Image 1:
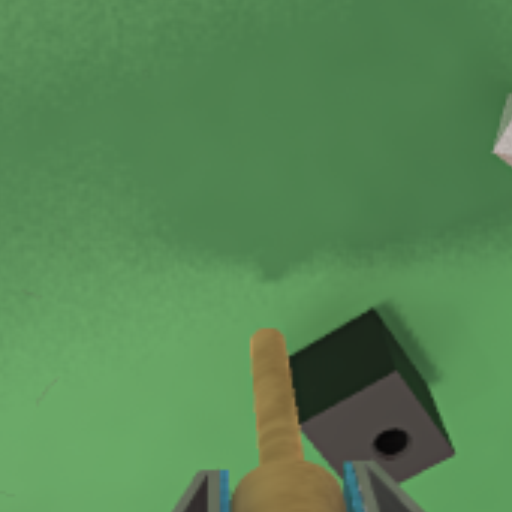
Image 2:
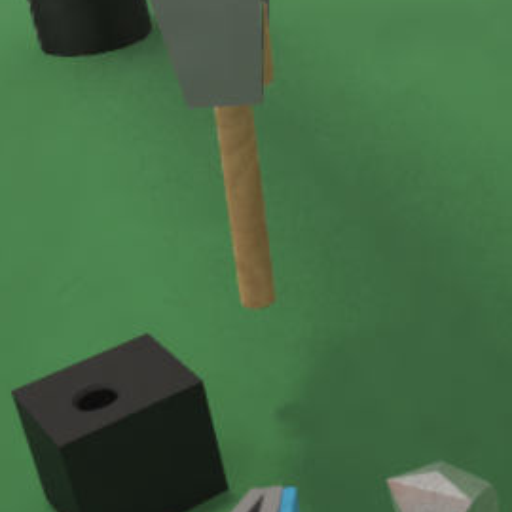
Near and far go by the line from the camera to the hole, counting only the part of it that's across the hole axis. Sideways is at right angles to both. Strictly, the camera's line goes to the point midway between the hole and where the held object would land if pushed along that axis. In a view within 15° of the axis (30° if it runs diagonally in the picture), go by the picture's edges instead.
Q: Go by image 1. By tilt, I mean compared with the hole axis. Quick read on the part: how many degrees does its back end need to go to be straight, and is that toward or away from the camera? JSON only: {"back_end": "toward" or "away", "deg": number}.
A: {"back_end": "away", "deg": 3.6}

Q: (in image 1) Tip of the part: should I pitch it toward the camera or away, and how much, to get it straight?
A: Toward, 3.6°

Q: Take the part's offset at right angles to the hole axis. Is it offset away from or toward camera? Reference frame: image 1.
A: Toward

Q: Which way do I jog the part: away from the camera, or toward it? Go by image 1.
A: away

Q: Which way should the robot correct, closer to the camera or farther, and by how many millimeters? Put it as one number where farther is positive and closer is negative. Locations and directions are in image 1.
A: +37 mm

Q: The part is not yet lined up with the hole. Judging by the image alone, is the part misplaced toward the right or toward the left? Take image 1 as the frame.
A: Toward the left

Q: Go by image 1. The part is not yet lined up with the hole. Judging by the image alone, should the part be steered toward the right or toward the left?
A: Toward the right
